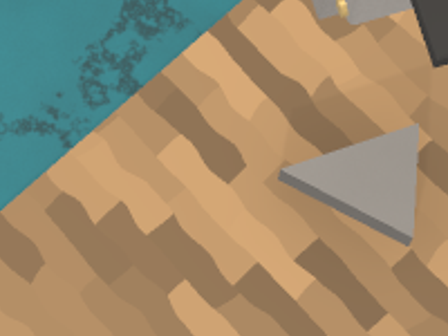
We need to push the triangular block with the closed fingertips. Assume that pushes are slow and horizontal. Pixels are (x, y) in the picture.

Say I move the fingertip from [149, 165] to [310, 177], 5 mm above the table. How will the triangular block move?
It slides along with almost no turn.
